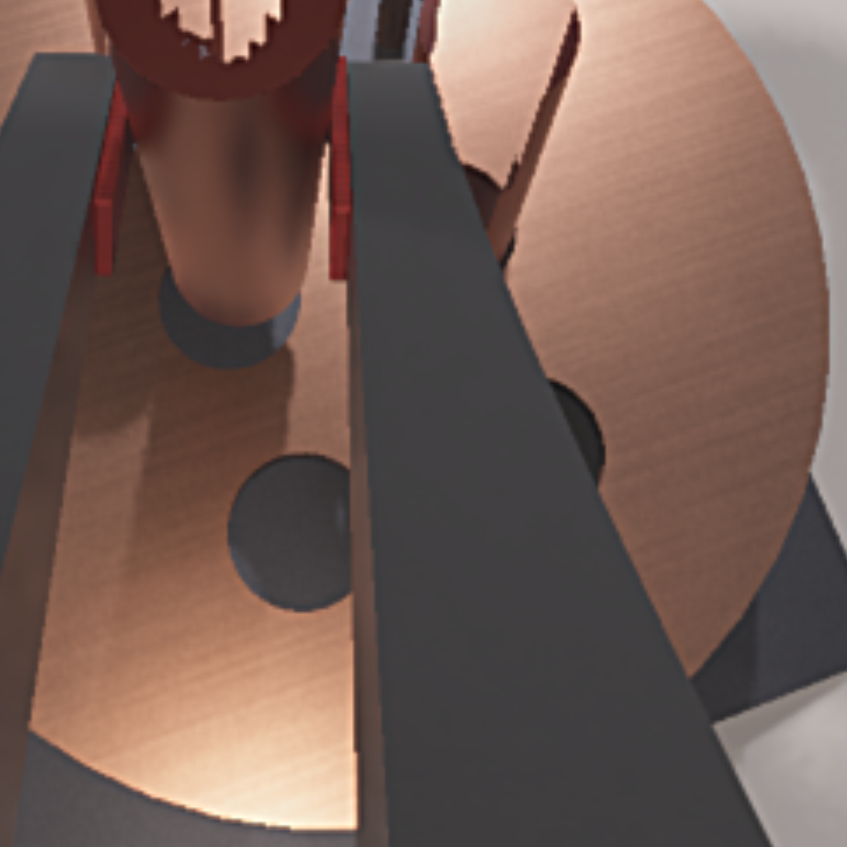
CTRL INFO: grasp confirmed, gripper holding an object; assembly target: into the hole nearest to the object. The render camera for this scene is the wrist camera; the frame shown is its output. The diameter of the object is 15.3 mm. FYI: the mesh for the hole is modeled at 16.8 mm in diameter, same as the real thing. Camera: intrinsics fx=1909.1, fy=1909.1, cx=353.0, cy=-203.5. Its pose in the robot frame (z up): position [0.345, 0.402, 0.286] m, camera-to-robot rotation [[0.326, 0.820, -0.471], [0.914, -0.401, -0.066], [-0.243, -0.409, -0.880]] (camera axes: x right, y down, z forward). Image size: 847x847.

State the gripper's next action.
Tilt the object's tail end 8 degrees away from the viewer, pivoting on its tip. Move the object 1 mm to the left. Then slide it straight in.
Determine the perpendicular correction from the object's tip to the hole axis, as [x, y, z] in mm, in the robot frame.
[0.1, -1.4, 0.4]
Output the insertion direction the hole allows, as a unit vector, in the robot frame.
[0.00, -0.30, -0.95]
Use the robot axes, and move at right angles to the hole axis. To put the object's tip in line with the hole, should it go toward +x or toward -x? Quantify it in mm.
0 mm
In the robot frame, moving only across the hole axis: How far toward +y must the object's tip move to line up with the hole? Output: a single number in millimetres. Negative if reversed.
-1
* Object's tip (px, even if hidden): (240, 257)
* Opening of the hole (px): (229, 297)
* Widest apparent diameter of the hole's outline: 144 px
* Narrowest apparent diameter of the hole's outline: 140 px
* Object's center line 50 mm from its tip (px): (234, 167)
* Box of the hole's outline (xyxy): [158, 228, 300, 369]
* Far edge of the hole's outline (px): (227, 228)
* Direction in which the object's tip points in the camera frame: [-0.04, 0.38, 0.92]
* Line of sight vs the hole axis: 16 degrees
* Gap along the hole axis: 14 mm
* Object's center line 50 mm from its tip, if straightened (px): (234, 87)
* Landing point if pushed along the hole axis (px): (241, 293)
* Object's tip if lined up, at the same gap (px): (228, 262)
